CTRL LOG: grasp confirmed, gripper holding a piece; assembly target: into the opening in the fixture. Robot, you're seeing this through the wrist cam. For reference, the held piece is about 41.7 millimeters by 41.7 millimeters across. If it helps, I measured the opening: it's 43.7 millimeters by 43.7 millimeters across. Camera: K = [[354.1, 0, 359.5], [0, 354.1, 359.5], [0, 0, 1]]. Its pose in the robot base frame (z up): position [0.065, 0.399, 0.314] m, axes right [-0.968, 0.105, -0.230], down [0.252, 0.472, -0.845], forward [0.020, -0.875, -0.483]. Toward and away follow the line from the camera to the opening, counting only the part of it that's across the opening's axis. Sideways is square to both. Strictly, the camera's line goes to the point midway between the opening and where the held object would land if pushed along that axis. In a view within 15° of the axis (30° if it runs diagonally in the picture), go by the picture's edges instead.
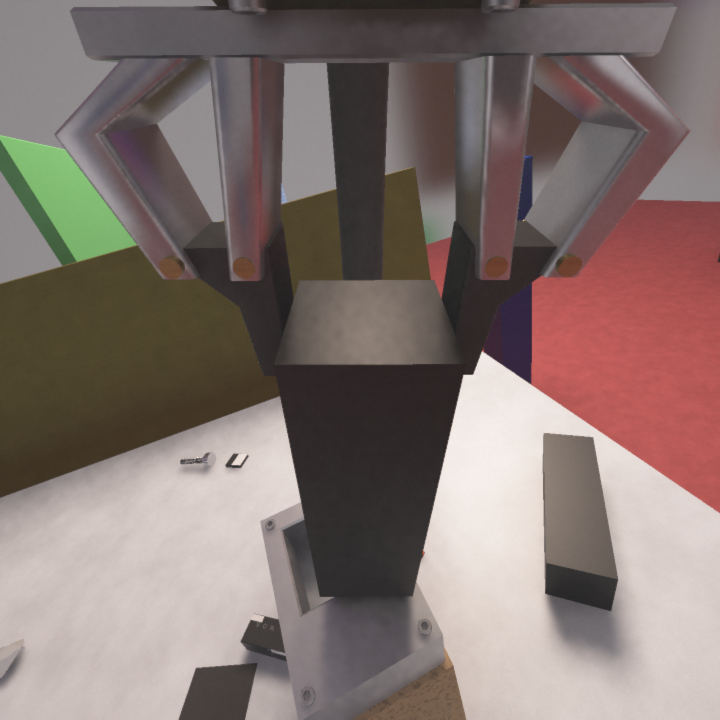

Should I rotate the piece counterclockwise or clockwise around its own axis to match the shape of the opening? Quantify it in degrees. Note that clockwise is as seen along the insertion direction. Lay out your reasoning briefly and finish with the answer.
Across its tip, its midline runs from (323, 548) to (407, 548)
Matched to the opening, that would run from (325, 566) to (402, 532)
So it's rolled about 23° clockwise
Final answer: counterclockwise, 23 degrees
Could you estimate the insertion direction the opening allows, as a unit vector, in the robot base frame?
[0.04, -0.16, -0.99]
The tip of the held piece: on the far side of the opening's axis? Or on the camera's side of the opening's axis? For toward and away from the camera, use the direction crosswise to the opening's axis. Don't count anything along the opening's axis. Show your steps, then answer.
Tip at (365, 548), opening at (330, 547)
Gap along the axis ≈ 6.8 mm
Pushed straight in, it lands at (367, 554)
Its miss has a component of 24.7 px towards the camera
Scale that way ≈ 1.94 px/mm
Offset = 24.7 / 1.94 = 12.7 mm
Final answer: camera's side
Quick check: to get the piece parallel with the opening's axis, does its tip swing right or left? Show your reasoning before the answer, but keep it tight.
Tip at (365, 548)
50 mm back along its center line: (366, 491)
If it were straight, that would be at (346, 494)
The difference has a component of 19.3 px right
At about 2.49 px/mm, that's 19.3 / 2.49 = 7.8 mm
Its back end leans asin(7.8 / 50) = 9° that way, so its tip points left
Final answer: right
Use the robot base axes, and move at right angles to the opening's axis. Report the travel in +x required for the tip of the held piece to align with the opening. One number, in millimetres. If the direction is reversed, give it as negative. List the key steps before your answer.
Move right ≈ -15.7 mm, along [-0.96, -0.30, 0.01]
Move away from the camera ≈ 12.7 mm, along [0.29, -0.94, 0.17]
x: -15.7 × -0.96 + 12.7 × 0.29 = 18.8 mm
Final answer: 18.8
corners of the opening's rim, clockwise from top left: (281, 529), (353, 494), (386, 568), (301, 613)
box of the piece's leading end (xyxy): [319, 508, 412, 596]
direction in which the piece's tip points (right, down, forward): [0.00, 0.79, 0.61]
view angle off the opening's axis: 27 degrees
